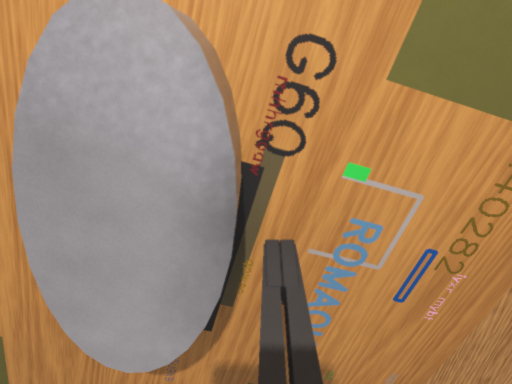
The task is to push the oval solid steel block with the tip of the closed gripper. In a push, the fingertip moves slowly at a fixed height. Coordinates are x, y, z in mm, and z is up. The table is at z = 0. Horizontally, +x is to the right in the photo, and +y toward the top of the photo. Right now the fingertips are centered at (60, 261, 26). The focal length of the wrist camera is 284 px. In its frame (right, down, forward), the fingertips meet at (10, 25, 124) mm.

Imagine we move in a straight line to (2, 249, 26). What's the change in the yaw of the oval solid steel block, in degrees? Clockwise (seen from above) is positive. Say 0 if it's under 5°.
23

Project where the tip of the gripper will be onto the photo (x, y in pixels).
(152, 270)

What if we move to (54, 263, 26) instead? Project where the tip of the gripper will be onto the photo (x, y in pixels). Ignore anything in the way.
(265, 246)

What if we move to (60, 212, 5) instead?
(273, 295)

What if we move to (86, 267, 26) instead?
(340, 239)

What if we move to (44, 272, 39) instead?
(241, 247)
